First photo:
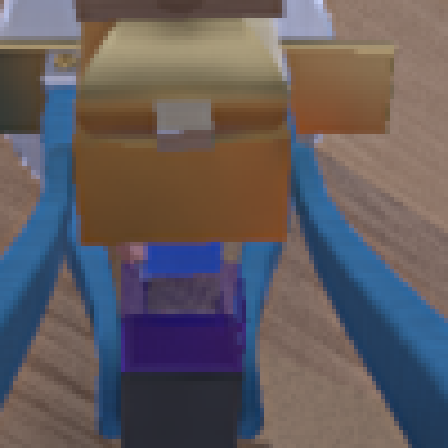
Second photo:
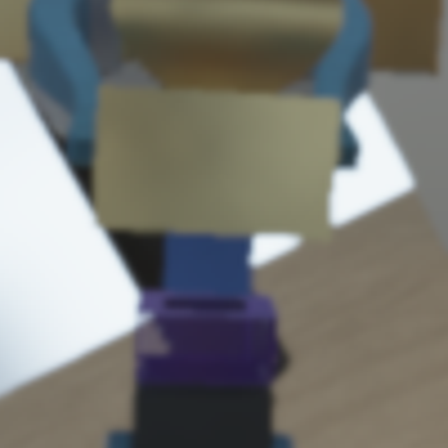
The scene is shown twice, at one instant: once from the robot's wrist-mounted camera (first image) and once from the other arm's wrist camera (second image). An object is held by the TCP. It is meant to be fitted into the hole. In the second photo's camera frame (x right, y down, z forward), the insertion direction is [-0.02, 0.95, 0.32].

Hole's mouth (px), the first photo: (182, 293)
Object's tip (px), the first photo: (182, 258)
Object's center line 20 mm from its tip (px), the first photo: (181, 146)
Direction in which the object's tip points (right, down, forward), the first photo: [0.05, 0.81, 0.59]
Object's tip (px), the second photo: (206, 289)
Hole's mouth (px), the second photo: (205, 304)
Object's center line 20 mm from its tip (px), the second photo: (216, 131)
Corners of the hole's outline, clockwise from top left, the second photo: (162, 297), (245, 299), (249, 311), (162, 309)
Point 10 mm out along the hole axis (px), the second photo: (207, 228)
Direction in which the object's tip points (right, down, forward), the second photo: [-0.05, 0.96, 0.27]
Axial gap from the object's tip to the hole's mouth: 2.8 mm
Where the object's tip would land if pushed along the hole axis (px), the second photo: (206, 311)
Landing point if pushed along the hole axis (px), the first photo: (182, 273)
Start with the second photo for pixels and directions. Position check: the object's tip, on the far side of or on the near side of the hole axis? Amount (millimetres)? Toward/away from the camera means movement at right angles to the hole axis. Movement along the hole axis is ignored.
4.6 mm to the near side
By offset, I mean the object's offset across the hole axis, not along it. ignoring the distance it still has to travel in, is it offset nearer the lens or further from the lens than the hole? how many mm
nearer the lens, 4.6 mm
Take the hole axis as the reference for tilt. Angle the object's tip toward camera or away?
away
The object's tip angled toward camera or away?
toward
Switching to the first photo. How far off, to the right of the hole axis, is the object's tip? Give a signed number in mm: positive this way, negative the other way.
-0.2
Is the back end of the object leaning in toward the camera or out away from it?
toward
